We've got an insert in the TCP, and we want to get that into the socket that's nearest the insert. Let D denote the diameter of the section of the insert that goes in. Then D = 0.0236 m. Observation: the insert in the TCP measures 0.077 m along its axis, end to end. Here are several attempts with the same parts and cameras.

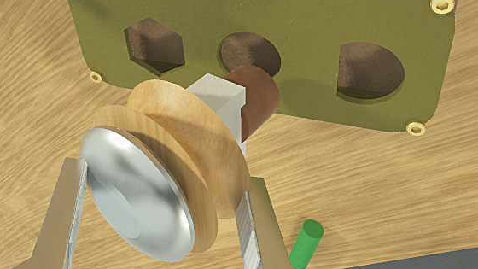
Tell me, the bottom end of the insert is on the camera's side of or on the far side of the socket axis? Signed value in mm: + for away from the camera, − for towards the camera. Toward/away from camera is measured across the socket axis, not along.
1.8
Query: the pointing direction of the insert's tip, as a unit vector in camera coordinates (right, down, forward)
[0.67, -0.42, 0.61]

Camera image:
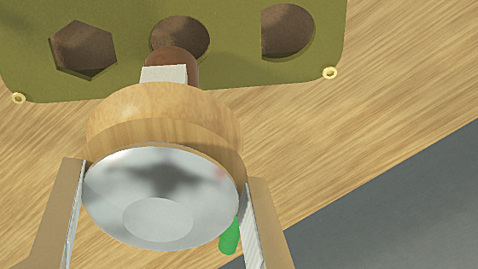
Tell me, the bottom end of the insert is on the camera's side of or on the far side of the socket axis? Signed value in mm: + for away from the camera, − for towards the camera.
5.0
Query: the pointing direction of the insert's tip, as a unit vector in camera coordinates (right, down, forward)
[0.07, -0.56, 0.82]

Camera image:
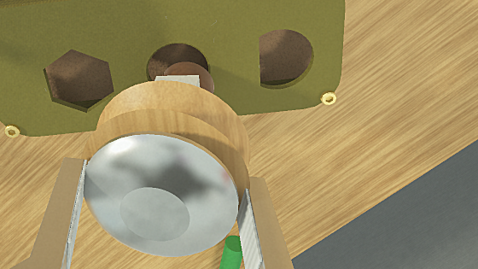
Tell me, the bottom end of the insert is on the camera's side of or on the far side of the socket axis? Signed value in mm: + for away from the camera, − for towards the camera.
4.7
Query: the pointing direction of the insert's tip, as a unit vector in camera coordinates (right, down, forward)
[0.17, -0.44, 0.88]

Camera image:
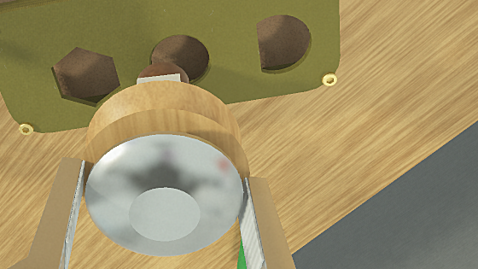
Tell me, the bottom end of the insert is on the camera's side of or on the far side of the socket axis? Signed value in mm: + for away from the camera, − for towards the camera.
4.8
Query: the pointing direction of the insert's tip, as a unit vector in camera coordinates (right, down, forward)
[-0.01, -0.44, 0.90]

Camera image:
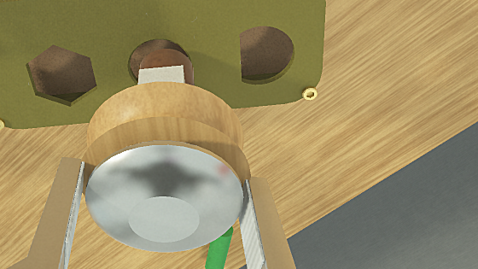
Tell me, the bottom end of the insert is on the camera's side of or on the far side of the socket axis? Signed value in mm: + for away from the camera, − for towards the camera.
-1.6
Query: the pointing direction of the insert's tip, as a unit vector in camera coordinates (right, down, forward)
[0.02, -0.54, 0.84]
